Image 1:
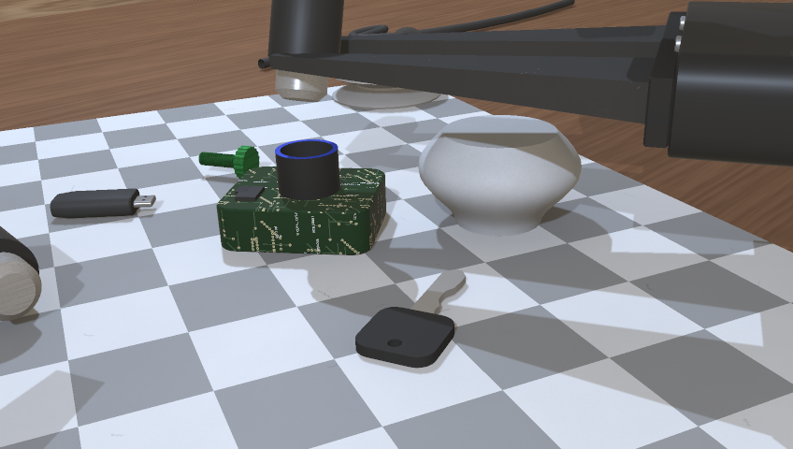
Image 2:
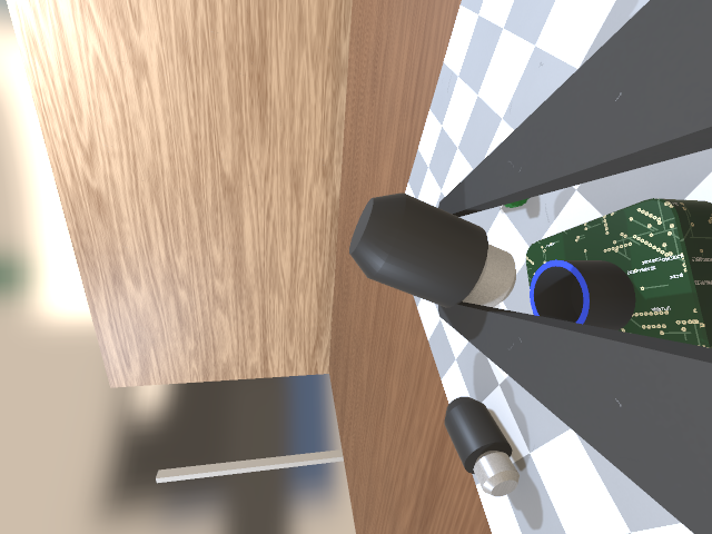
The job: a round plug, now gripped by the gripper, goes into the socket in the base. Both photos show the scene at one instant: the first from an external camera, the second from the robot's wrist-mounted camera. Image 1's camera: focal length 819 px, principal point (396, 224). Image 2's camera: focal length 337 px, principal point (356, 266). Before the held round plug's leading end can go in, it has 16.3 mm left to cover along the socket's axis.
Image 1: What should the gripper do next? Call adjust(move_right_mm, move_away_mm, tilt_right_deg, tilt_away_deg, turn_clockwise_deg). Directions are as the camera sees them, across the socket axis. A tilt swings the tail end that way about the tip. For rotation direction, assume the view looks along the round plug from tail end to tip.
adjust(0.8, -5.1, -9, -19, 0)
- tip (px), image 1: (300, 99)
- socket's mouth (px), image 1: (306, 148)
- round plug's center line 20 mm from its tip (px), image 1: (304, 41)
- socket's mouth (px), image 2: (556, 297)
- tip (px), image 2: (500, 283)
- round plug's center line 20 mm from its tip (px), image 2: (441, 258)
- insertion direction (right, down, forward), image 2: [0.98, 0.00, 0.20]
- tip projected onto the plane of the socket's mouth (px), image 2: (548, 282)
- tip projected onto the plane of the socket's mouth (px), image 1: (304, 144)
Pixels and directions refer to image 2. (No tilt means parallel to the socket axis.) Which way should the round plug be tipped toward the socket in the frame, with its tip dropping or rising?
rising
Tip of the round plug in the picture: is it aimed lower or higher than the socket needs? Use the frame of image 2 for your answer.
lower
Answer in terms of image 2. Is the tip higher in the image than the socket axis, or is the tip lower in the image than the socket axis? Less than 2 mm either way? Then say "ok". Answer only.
higher
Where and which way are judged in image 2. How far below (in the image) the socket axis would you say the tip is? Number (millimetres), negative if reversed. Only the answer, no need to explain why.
-4.4
